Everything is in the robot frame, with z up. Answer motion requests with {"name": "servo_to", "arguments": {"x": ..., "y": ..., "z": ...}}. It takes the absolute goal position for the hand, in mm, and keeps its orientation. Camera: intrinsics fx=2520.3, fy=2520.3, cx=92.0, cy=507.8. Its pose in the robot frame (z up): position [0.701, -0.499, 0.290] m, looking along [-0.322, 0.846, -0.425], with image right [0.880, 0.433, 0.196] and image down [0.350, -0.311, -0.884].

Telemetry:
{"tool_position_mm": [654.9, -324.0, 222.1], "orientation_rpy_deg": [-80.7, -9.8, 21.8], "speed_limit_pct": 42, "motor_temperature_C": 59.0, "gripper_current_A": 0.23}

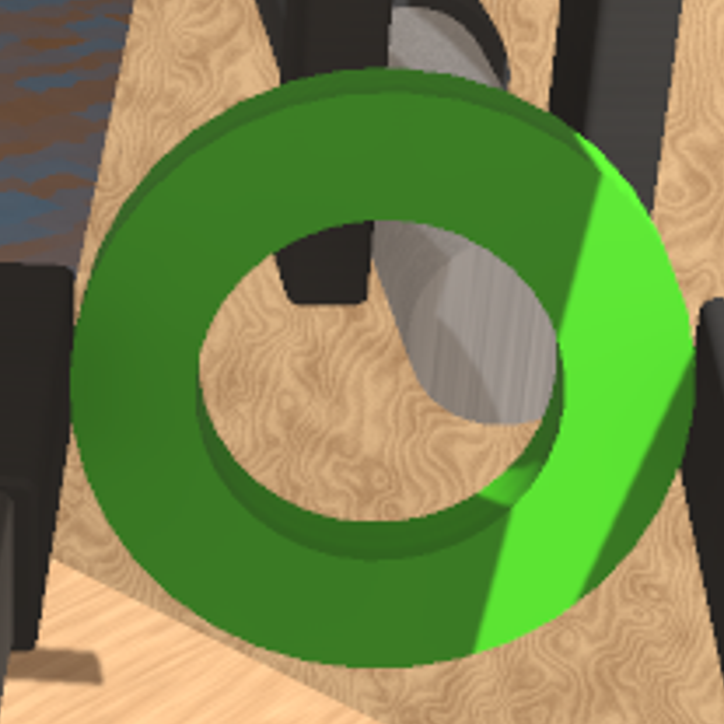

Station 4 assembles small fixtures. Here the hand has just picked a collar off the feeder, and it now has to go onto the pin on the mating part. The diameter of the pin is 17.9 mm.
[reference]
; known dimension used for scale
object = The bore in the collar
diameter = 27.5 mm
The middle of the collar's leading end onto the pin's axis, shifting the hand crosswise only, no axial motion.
{"name": "servo_to", "arguments": {"x": 667.9, "y": -316.1, "z": 219.4}}
